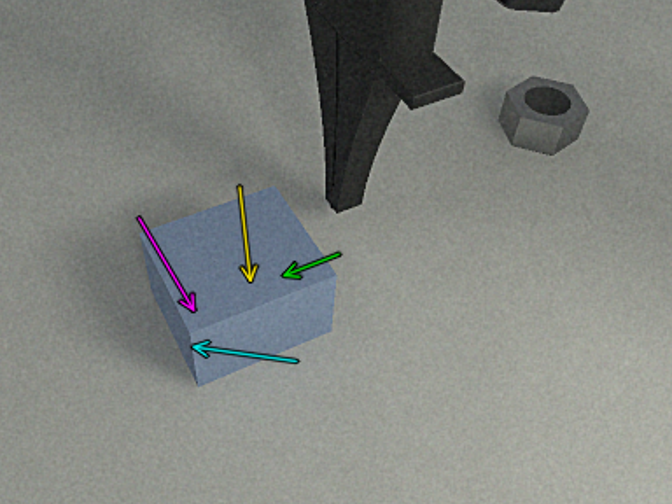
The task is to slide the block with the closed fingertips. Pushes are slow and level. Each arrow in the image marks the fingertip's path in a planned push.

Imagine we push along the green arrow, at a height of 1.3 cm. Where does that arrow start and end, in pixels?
From (339, 254) to (284, 275)

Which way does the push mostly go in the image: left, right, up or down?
left

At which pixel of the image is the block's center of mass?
(237, 283)

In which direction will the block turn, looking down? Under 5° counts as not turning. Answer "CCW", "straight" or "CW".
straight
